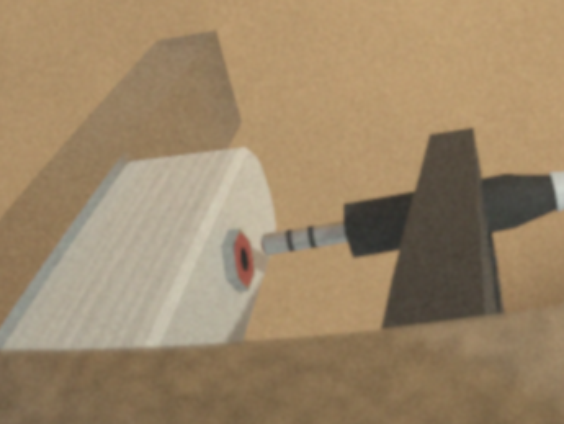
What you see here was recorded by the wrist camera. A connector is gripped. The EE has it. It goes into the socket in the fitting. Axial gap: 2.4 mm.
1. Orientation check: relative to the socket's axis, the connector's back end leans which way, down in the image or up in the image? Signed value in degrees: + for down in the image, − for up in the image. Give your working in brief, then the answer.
Tip at [262, 244]
30 mm back along its center line: [450, 212]
If it were straight, that would be at [451, 221]
The difference has a component of 9.0 px up in the image
At about 6.51 px/mm, that's 9.0 / 6.51 = 1.4 mm
Its back end leans asin(1.4 / 30) = 3° that way, so its tip points down in the image
Answer: -3

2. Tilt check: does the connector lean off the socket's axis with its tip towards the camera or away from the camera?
towards

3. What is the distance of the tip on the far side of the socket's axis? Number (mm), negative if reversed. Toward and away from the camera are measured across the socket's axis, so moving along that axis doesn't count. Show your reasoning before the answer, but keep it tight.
Tip at [262, 244], socket at [244, 259]
Gap along the axis ≈ 2.4 mm
Pushed straight in, it lands at [248, 246]
Its miss has a component of 6.2 px away from the camera
Scale that way ≈ 2.11 px/mm
Offset = 6.2 / 2.11 = 2.9 mm
Answer: 2.9

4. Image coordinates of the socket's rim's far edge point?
[248, 259]

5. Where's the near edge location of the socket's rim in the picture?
[239, 260]

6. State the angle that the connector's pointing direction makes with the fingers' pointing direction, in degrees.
95°
